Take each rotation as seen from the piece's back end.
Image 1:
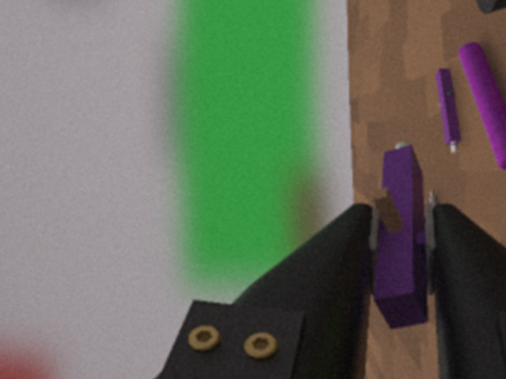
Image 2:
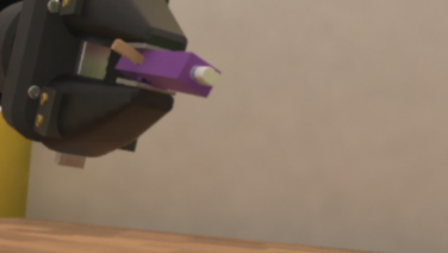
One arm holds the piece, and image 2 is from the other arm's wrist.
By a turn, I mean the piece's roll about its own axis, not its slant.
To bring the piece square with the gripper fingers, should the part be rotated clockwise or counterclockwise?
Clockwise
